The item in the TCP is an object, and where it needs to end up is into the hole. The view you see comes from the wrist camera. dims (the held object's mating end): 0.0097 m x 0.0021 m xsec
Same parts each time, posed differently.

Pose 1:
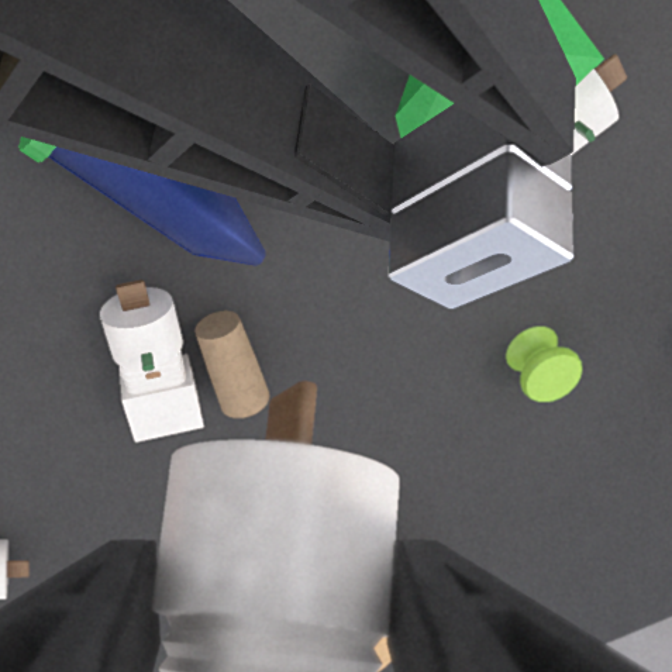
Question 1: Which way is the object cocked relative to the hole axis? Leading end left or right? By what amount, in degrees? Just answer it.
right, 2 deg
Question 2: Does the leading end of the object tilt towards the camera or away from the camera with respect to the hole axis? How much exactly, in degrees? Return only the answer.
towards, 2 deg
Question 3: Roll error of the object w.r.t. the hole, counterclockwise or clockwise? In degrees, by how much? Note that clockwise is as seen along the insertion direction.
counterclockwise, 13 deg

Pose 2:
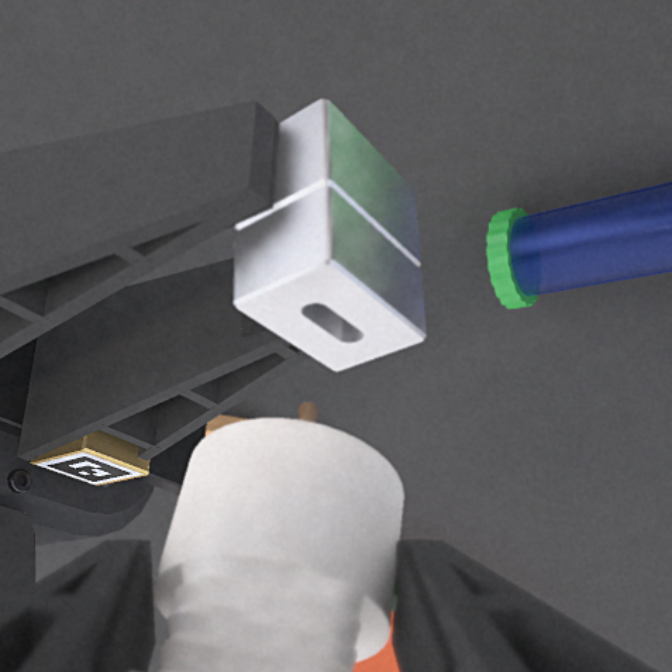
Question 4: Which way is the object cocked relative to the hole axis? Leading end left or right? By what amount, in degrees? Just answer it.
right, 9 deg
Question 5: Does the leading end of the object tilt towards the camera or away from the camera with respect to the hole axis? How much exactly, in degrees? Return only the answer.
away, 15 deg
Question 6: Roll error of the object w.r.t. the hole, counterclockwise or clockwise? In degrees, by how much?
clockwise, 39 deg

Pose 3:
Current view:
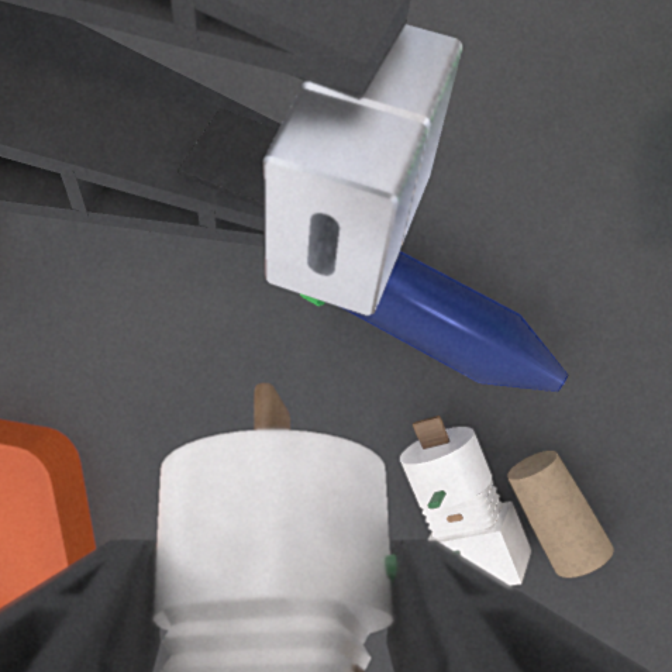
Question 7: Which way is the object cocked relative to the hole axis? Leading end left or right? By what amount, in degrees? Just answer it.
left, 21 deg
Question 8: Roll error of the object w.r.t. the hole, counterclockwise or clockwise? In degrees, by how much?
counterclockwise, 15 deg

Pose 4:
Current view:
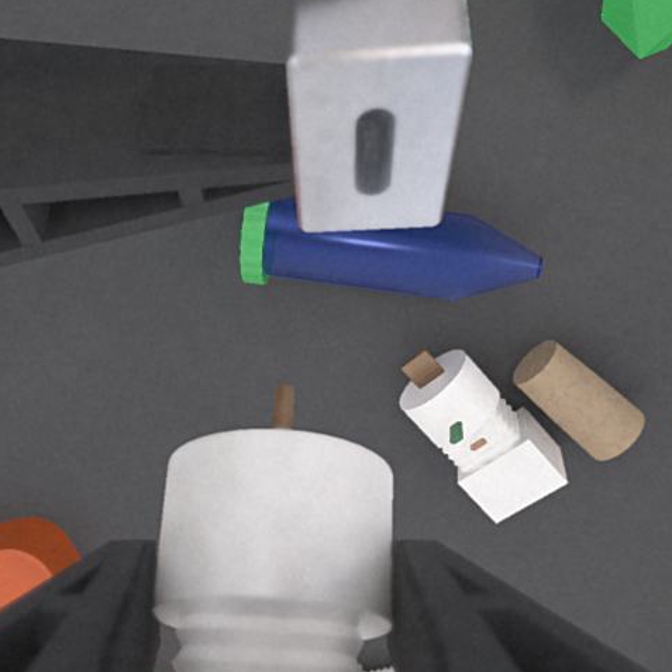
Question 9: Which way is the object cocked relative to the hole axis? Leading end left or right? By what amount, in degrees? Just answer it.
right, 3 deg
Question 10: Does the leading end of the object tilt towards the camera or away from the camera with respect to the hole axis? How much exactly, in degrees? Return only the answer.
away, 1 deg
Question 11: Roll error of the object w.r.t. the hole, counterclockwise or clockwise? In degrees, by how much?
clockwise, 4 deg

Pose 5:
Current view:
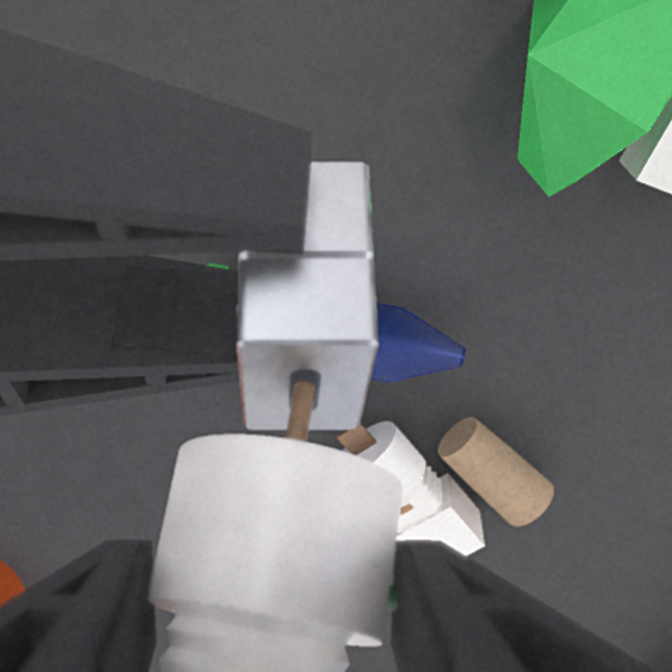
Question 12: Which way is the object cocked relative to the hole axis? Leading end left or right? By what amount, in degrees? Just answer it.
right, 10 deg
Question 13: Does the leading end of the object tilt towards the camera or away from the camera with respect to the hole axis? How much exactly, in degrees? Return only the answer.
towards, 5 deg
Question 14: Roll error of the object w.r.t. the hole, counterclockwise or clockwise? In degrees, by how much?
0 deg

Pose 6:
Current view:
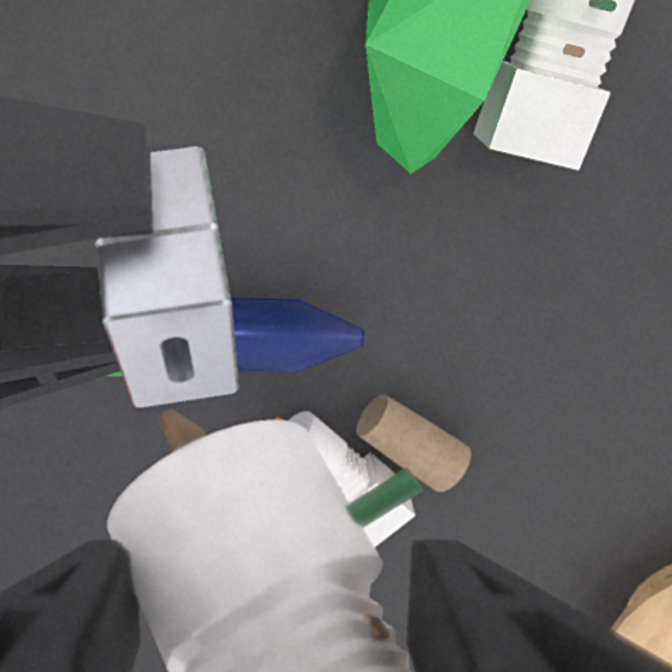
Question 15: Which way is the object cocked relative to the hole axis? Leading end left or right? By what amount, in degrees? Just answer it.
left, 16 deg
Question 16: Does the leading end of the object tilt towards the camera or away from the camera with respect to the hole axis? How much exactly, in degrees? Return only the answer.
away, 3 deg
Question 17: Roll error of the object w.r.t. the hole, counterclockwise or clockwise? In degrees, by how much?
counterclockwise, 23 deg

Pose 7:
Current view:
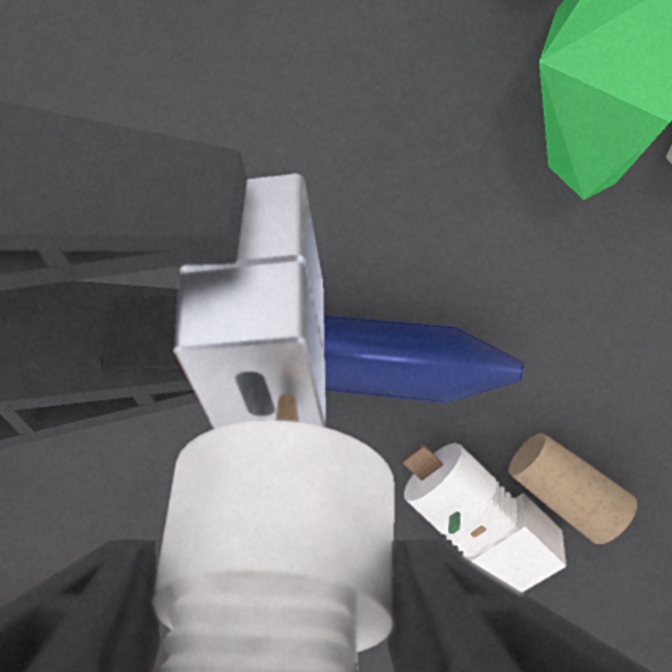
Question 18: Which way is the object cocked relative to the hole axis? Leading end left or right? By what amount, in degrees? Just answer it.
right, 4 deg
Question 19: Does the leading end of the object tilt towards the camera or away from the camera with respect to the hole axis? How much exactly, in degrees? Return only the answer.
away, 7 deg
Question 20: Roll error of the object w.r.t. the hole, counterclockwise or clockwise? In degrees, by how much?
clockwise, 3 deg

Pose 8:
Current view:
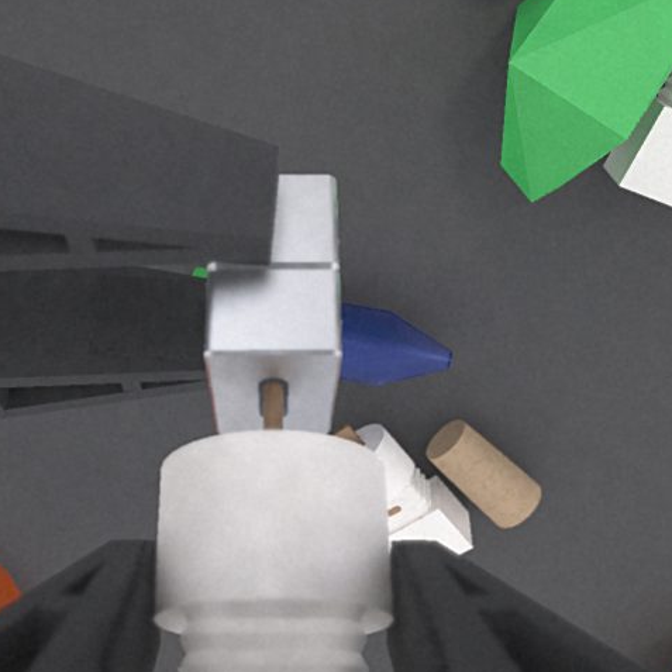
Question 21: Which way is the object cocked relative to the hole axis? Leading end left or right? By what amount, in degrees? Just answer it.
0 deg
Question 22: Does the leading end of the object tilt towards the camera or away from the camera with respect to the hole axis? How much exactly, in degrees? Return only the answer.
0 deg
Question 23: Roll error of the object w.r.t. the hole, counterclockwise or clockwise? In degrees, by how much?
0 deg
